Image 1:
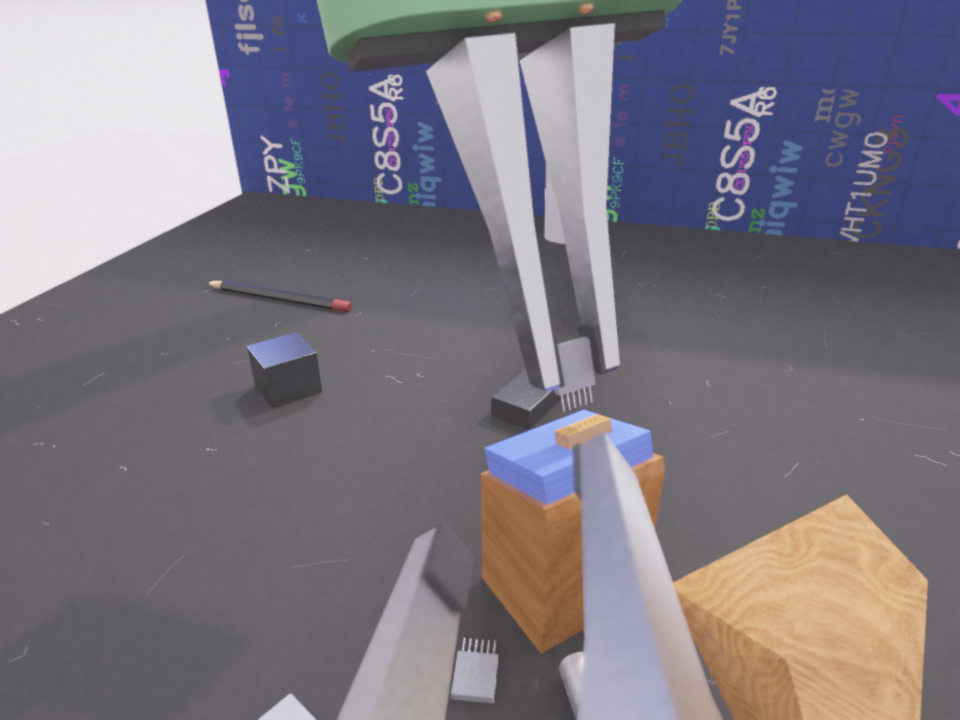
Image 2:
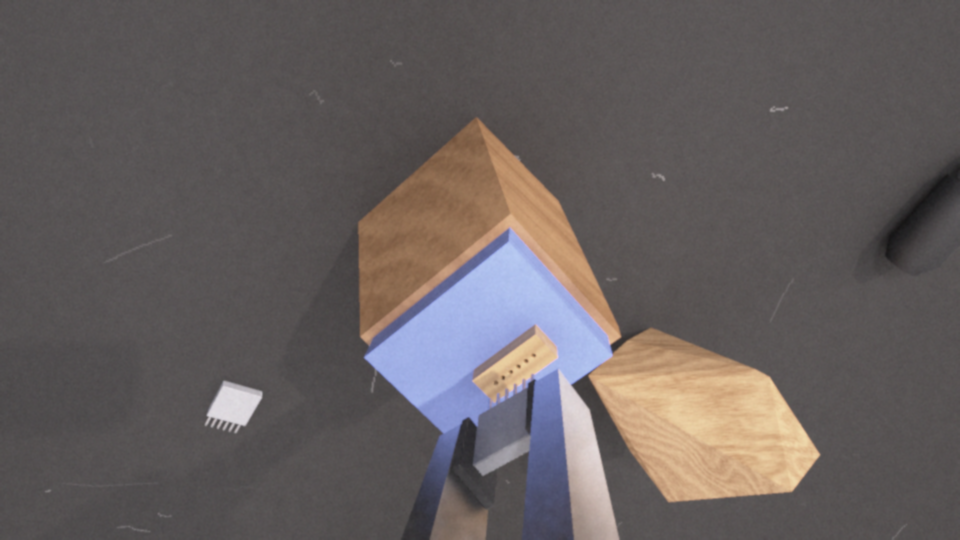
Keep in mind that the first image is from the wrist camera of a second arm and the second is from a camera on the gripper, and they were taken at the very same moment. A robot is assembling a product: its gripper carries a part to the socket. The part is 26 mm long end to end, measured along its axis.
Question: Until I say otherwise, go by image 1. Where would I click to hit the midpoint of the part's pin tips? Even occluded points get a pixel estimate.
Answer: (577, 406)

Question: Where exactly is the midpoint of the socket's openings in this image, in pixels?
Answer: (582, 424)

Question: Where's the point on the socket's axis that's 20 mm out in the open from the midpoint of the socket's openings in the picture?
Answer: (575, 376)

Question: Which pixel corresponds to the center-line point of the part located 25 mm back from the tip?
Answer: (568, 345)

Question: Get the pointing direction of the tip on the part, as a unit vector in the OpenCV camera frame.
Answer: [0.17, 0.95, 0.24]

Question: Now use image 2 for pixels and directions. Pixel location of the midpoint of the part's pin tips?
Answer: (511, 387)

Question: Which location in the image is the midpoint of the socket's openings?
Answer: (514, 369)

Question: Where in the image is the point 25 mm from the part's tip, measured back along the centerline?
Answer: (508, 451)

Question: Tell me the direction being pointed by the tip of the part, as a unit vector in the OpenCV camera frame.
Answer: [0.07, -0.39, 0.92]

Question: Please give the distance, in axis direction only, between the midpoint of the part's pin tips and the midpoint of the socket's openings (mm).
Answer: 7.8 mm

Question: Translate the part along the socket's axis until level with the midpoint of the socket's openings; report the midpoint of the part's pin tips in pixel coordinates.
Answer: (511, 371)

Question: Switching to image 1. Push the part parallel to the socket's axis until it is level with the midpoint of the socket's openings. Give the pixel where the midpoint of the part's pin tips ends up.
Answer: (580, 425)

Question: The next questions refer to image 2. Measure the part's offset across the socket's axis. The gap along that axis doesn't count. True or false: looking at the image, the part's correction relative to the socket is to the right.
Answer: True

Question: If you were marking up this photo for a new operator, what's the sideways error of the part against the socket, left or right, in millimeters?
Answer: Left, 0.7 mm

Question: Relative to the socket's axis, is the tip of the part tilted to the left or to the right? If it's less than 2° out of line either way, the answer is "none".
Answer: none

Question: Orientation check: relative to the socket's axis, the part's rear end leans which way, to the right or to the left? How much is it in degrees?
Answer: 0.0°

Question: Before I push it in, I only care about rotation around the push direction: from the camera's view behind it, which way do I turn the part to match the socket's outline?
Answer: Counterclockwise
